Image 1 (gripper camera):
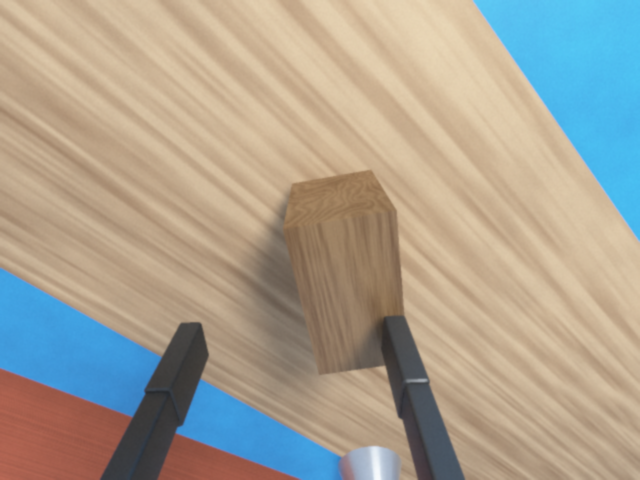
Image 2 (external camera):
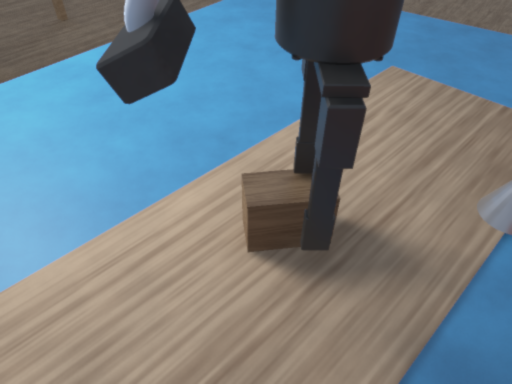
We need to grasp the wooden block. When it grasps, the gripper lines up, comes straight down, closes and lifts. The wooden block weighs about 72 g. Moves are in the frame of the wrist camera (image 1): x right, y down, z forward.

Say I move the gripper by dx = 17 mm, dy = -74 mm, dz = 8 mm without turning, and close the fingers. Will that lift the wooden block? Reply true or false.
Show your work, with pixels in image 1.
Open fingertips: [257, 143] and [422, 138]
Their height above the table: 12 mm
Way in: clear.
Between the pads: nothing. They close 8 mm to the side of it.
Answer: false

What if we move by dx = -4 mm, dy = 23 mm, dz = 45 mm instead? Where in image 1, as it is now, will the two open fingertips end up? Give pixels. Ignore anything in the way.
[227, 357] and [356, 353]

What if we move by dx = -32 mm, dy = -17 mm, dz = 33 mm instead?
[162, 282] and [300, 277]
